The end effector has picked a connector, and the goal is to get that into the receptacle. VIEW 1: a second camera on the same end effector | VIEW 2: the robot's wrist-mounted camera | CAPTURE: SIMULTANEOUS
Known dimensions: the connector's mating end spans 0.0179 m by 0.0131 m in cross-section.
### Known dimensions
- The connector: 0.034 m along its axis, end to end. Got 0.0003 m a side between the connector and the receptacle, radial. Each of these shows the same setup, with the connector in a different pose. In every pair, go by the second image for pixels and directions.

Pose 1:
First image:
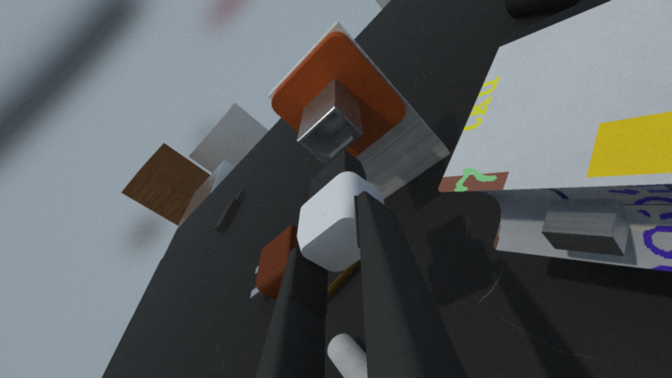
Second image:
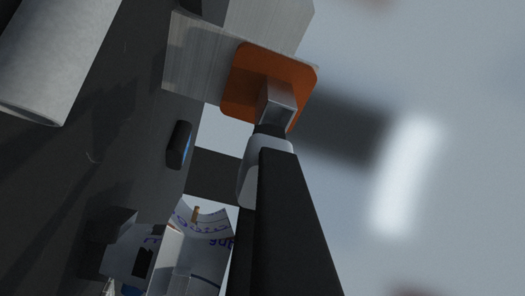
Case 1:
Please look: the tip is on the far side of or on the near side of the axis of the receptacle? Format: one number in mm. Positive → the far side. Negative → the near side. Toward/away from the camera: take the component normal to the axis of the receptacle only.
-2.3
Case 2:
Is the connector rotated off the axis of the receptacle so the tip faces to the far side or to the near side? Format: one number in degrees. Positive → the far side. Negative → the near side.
2.6
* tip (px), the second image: [264, 139]
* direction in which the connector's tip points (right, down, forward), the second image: [0.02, -0.57, 0.82]

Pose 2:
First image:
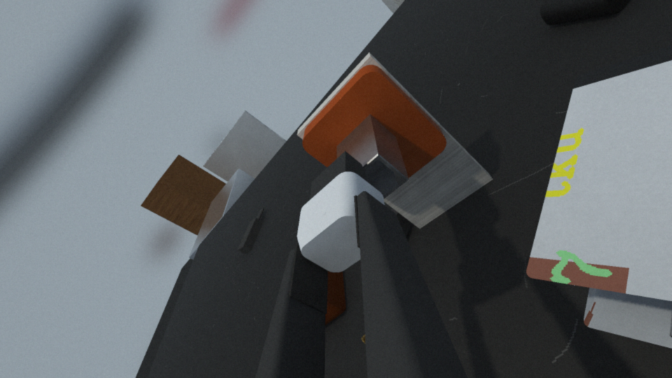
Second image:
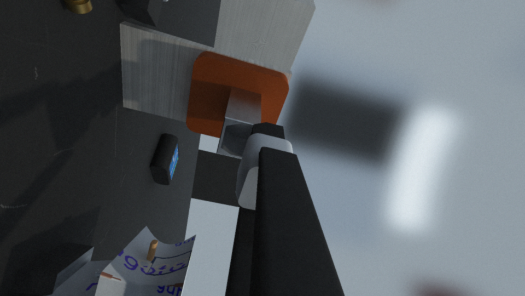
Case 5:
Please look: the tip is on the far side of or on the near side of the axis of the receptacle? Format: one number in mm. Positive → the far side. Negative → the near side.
-2.4
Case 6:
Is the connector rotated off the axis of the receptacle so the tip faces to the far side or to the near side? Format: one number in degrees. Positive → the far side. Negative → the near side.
0.9
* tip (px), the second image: [263, 138]
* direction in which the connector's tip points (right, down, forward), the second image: [0.00, -0.59, 0.81]

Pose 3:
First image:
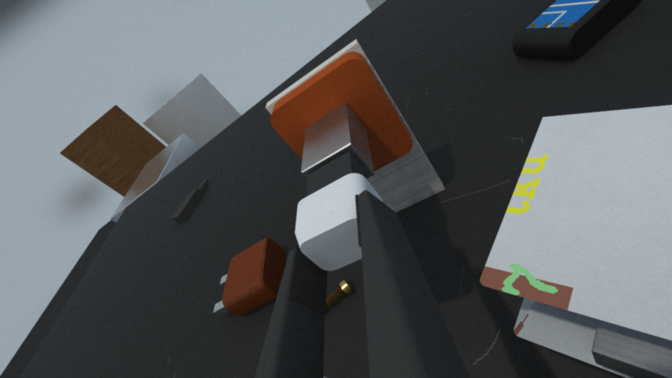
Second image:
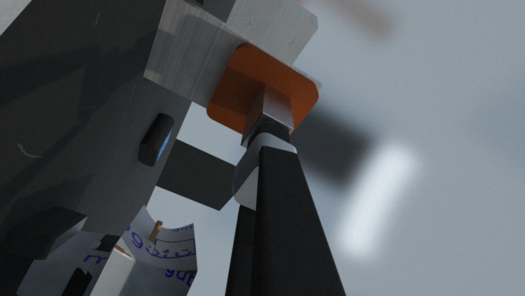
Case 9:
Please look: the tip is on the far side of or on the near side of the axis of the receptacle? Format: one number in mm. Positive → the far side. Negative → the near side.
0.1
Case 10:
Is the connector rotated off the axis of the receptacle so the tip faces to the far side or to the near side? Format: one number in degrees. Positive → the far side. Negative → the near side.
0.1
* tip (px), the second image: [266, 138]
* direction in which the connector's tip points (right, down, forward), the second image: [0.05, -0.58, 0.81]
